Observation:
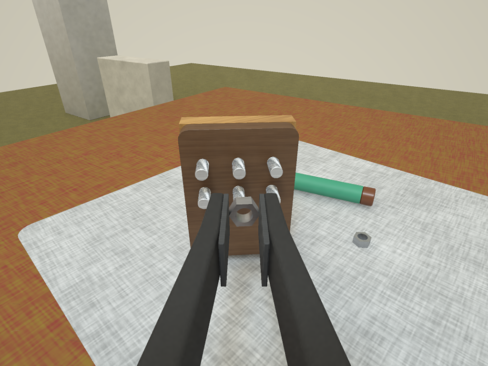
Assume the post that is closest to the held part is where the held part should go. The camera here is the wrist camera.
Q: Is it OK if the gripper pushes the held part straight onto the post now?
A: Yes. It's lined up and straight, so push it straight on.

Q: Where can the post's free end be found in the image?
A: x=239, y=174

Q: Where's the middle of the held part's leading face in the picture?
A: x=243, y=207

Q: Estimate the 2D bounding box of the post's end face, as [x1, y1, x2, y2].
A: [233, 168, 245, 179]

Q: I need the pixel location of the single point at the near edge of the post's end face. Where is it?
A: x=238, y=168

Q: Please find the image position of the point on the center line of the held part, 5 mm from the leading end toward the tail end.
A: x=244, y=213

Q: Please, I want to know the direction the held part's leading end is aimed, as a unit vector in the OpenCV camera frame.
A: [-0.07, -0.49, 0.87]

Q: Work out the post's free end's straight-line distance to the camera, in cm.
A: 17.7 cm

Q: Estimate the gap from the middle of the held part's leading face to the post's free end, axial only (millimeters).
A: 36 mm

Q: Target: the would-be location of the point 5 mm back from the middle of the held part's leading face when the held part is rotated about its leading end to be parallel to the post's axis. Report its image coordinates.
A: x=244, y=213

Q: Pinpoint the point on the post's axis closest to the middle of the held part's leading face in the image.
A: x=243, y=207

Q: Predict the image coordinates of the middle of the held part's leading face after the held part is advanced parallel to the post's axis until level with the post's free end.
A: x=239, y=174
